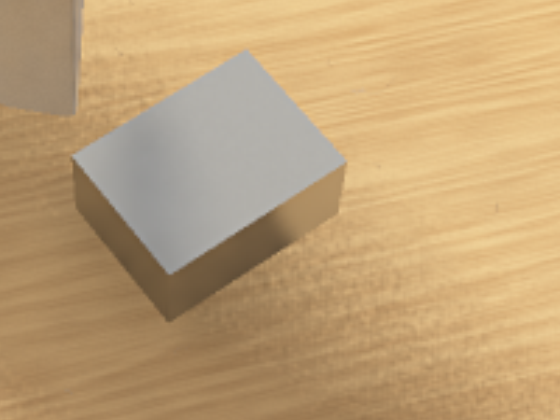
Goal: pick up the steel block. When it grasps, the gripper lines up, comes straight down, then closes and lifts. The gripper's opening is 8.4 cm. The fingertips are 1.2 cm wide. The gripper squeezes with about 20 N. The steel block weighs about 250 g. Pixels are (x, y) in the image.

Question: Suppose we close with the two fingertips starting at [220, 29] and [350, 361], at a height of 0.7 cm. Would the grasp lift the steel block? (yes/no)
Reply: yes
